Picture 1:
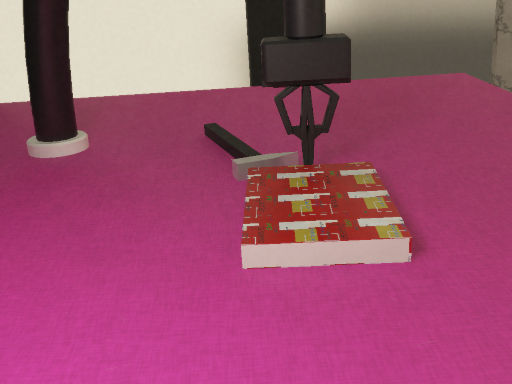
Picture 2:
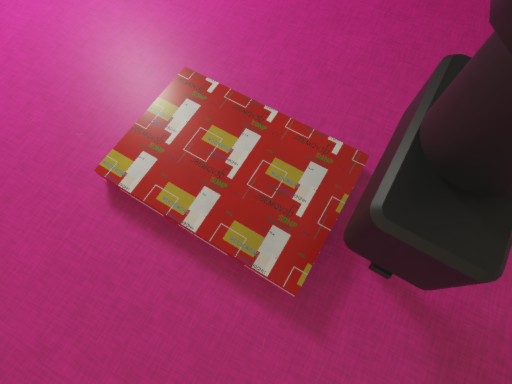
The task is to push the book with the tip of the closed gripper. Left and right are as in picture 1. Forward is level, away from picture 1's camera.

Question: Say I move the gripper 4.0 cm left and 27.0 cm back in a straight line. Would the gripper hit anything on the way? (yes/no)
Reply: yes
